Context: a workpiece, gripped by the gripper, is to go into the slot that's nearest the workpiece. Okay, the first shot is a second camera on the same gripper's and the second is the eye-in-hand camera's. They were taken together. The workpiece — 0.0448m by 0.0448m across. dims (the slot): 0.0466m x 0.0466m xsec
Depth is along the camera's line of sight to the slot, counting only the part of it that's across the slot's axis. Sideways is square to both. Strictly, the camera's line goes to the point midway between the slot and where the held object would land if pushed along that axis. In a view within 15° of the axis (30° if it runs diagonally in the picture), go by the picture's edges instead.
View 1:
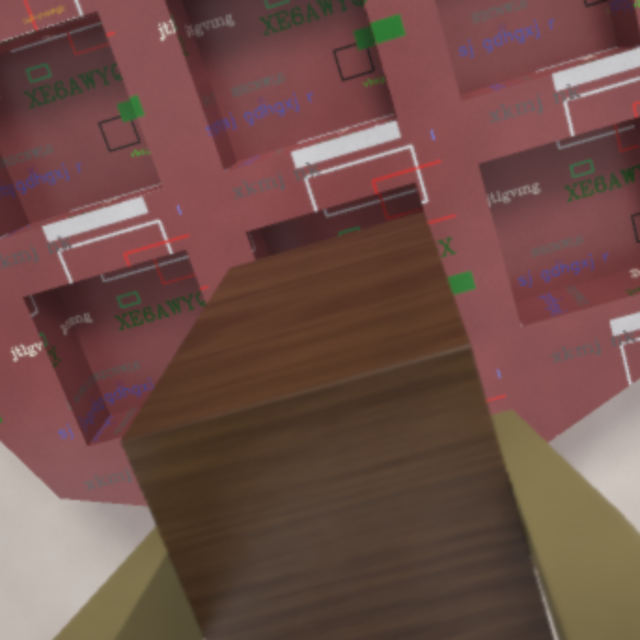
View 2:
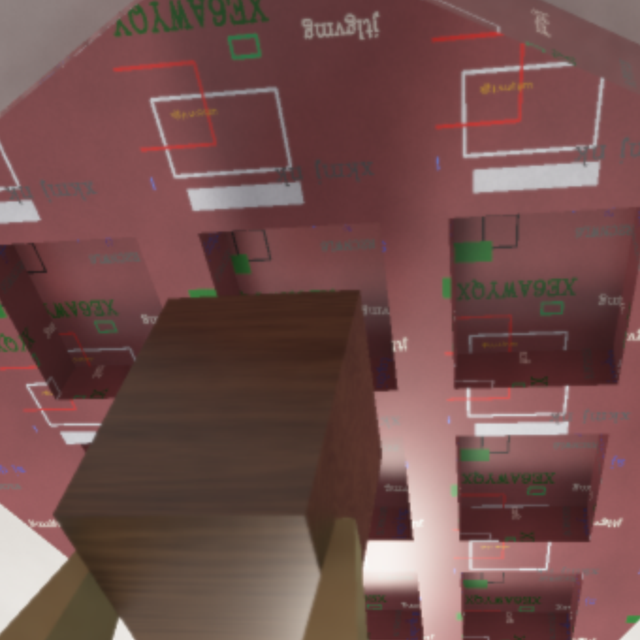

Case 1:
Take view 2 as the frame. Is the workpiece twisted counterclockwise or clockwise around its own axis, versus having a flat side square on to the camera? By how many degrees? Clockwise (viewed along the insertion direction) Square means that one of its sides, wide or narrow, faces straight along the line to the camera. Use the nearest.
counterclockwise, 27.7°
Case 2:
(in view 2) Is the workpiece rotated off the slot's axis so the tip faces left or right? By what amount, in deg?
right, 0.2°
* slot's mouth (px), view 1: (355, 288)
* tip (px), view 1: (355, 330)
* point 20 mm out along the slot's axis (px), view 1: (354, 315)
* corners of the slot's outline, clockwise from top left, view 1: (245, 231), (415, 182), (462, 343), (299, 387)
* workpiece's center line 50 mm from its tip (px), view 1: (350, 453)
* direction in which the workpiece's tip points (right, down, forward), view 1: [0.00, -0.24, 0.97]
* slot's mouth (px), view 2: (306, 318)
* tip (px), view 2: (284, 382)
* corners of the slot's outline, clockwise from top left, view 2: (197, 233), (380, 222), (398, 390), (247, 394)
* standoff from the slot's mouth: 30 mm
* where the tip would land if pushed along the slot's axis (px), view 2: (304, 317)
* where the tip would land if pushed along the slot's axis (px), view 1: (357, 288)
